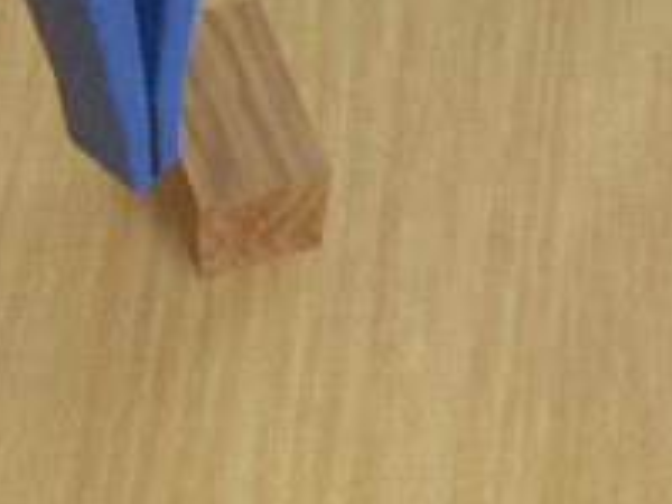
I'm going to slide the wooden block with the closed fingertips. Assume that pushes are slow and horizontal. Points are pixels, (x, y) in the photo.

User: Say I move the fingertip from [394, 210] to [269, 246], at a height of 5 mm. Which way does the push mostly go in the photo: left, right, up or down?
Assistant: left

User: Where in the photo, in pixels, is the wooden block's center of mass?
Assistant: [227, 139]

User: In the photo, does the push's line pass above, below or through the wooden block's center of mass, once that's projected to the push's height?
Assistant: Below it

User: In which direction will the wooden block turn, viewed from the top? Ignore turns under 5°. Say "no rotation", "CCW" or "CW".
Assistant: CW
